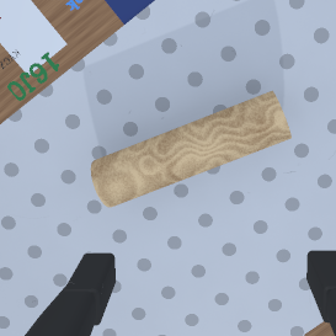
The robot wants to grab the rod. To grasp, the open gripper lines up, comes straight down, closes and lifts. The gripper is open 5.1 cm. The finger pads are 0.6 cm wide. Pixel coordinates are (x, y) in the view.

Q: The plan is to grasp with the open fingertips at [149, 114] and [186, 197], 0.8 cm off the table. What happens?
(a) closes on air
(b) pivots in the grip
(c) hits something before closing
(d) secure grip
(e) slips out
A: d
